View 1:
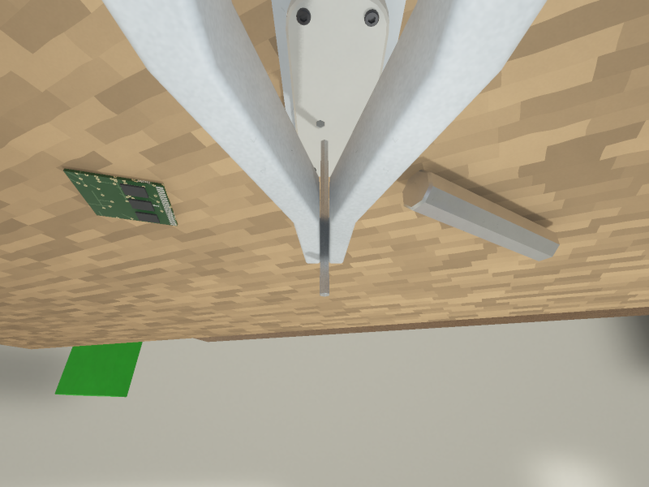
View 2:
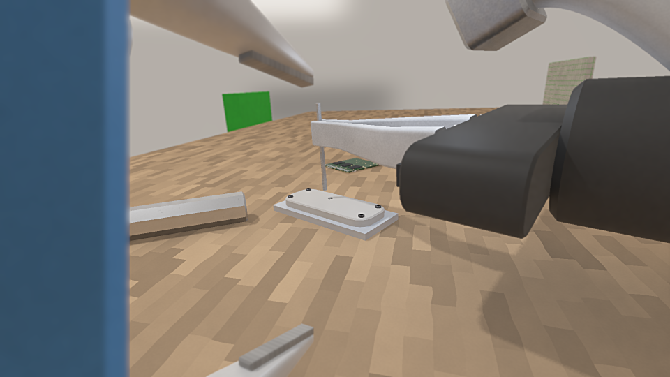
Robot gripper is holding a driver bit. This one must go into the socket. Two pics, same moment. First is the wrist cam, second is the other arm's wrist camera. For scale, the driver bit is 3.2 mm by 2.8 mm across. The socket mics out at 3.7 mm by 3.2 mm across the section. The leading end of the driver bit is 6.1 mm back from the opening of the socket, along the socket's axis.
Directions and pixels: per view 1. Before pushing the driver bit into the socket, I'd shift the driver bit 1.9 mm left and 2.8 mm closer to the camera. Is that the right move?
Not yet. Tilt the driver bit's tail end 2.1° left, pivoting on its tip. Then make that move, and push it straight in.
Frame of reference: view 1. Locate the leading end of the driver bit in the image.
(324, 142)
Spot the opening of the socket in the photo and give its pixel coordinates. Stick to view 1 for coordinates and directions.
(320, 124)
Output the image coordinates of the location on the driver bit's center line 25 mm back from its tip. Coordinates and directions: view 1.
(324, 196)
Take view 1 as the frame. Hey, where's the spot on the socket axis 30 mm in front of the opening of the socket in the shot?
(316, 188)
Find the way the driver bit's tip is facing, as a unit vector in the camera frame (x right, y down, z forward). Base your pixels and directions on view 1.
[0.00, -0.89, 0.46]
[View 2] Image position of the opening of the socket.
(330, 198)
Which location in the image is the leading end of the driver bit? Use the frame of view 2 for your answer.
(325, 190)
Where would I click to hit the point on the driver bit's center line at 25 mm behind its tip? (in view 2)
(322, 155)
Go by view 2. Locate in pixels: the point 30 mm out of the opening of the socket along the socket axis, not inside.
(328, 156)
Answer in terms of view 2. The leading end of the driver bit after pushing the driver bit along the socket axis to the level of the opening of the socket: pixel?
(325, 198)
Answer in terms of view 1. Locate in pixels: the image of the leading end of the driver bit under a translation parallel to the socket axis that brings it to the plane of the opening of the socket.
(325, 130)
